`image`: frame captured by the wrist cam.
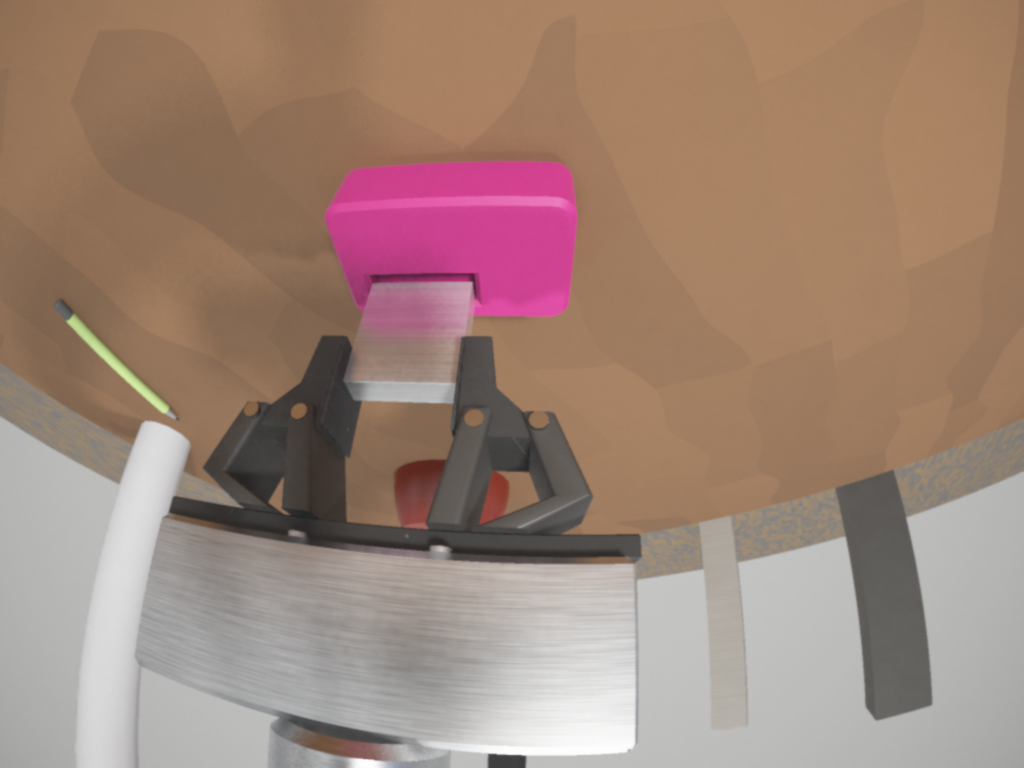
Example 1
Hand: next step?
It's lined up and straight, so push it straight in.
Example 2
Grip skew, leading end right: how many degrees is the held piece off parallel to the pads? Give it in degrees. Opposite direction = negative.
0
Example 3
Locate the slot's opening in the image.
(422, 290)
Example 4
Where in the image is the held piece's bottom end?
(423, 292)
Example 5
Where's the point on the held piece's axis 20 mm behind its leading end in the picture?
(413, 339)
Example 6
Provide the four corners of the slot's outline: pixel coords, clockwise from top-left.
(368, 278), (474, 276), (476, 303), (376, 303)
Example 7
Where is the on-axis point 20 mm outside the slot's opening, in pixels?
(412, 337)
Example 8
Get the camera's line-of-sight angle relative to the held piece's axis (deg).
47°
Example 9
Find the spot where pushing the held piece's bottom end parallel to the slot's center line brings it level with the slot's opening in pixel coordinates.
(424, 290)
